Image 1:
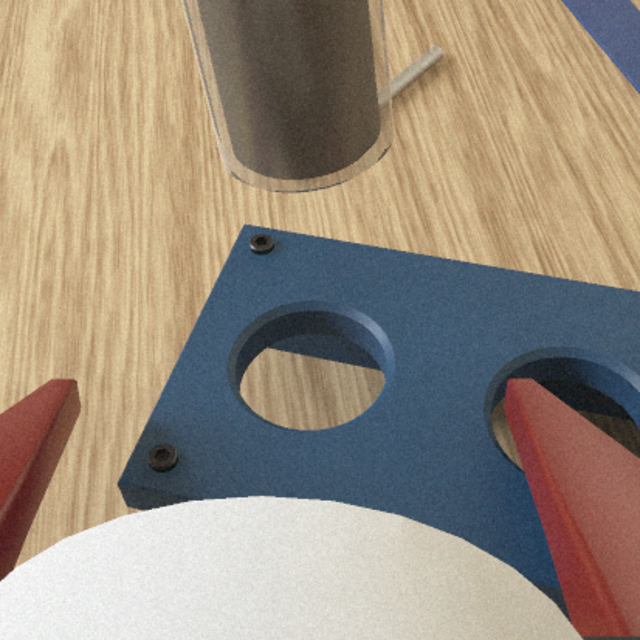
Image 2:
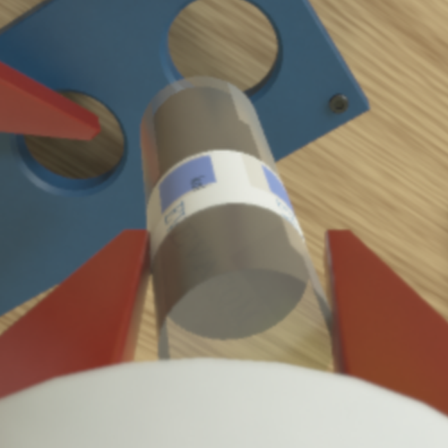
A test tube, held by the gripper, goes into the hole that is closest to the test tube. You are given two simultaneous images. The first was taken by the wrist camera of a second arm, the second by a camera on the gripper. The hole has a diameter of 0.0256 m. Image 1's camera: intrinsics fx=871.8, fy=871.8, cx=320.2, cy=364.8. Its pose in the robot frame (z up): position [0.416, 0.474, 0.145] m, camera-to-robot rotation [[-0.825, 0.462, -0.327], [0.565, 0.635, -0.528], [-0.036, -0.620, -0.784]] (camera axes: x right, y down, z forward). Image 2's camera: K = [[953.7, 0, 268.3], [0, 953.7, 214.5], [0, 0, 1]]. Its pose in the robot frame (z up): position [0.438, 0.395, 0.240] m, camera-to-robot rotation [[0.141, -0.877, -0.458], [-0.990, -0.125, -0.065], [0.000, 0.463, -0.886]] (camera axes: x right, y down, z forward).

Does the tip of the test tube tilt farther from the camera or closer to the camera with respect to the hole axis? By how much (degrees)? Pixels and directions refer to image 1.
Closer, 7 deg

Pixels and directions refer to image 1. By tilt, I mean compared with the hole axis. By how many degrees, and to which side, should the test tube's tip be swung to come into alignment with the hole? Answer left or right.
5 degrees, left

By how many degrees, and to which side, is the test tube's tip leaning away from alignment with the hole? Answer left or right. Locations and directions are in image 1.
5 degrees, right

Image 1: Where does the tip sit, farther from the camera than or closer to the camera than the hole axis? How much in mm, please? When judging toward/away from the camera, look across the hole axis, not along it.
Closer, 1.4 mm

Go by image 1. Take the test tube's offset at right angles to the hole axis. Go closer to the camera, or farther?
Farther.
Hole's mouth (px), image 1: [310, 362]
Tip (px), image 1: [308, 147]
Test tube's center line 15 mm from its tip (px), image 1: [288, 31]
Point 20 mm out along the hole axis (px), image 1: [304, 279]
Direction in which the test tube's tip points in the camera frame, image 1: [0.14, 0.70, 0.70]
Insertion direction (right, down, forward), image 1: [0.04, 0.62, 0.78]
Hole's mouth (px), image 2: [221, 52]
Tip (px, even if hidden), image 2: [199, 130]
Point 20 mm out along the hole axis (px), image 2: [217, 82]
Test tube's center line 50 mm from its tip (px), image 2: [230, 267]
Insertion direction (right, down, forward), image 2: [0.00, -0.46, 0.89]
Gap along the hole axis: 45.0 mm
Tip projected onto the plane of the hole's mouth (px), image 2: [212, 54]
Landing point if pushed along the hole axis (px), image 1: [321, 368]
